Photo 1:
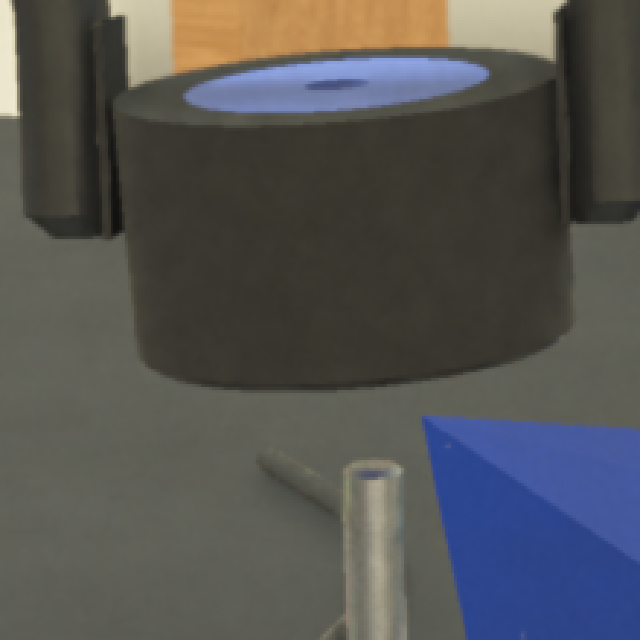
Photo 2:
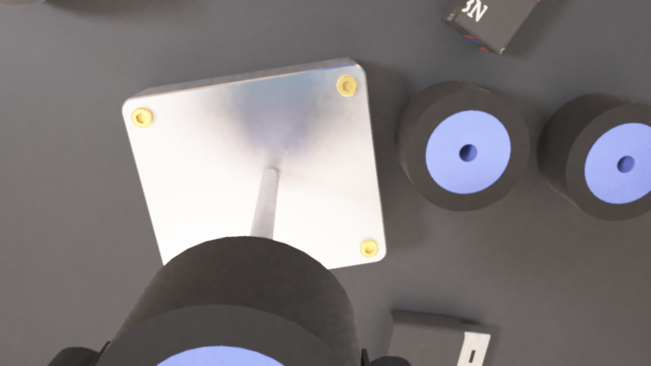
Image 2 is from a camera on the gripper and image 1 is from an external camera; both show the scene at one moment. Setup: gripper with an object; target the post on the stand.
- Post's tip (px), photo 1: (372, 464)
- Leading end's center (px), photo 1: (358, 341)
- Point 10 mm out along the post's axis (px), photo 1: (369, 347)
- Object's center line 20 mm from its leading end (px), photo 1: (338, 100)
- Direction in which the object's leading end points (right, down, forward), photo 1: [0.06, 0.97, 0.22]
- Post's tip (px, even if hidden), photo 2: (255, 274)
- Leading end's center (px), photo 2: (248, 334)
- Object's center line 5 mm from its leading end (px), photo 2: (243, 352)
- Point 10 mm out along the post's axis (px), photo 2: (251, 302)
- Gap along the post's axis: 11.7 mm
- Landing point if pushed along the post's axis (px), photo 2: (253, 298)
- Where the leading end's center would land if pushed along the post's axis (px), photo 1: (361, 479)
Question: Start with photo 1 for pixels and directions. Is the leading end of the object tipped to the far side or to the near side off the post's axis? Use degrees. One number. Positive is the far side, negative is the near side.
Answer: -1
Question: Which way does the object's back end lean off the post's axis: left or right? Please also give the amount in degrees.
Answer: Left, 3 degrees
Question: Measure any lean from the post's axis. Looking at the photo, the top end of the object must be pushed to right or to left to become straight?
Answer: right
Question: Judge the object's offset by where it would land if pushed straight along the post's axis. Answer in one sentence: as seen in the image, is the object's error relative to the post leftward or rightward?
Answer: Its error is leftward.
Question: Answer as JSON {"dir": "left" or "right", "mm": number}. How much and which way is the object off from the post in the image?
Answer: {"dir": "left", "mm": 1.0}
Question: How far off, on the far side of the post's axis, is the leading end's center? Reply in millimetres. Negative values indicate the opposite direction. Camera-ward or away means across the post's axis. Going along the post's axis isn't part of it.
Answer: -4.9
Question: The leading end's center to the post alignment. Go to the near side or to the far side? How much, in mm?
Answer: Far side, 4.9 mm
